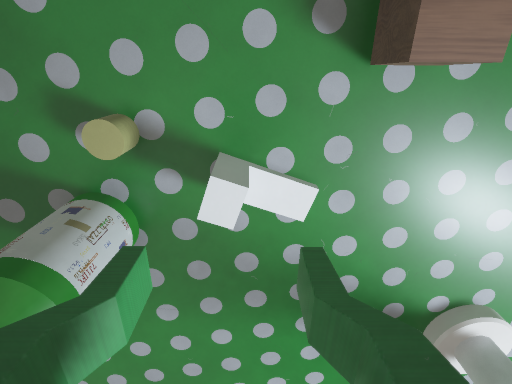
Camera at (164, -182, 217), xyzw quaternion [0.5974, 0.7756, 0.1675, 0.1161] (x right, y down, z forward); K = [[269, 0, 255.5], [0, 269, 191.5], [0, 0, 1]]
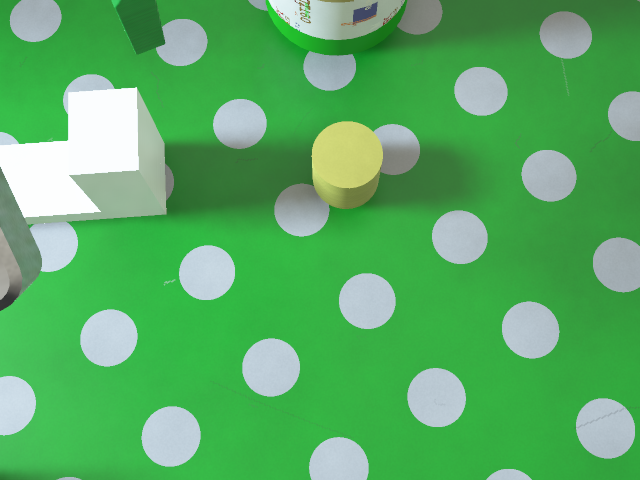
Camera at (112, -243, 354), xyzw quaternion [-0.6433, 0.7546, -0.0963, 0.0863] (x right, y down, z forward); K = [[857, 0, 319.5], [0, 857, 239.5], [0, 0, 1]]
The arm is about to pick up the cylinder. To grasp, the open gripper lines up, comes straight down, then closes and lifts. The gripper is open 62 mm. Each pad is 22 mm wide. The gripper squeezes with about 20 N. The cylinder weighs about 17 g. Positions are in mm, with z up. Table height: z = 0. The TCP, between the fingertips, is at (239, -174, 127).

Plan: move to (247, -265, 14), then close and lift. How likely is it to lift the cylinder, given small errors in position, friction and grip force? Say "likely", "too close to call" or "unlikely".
too close to call
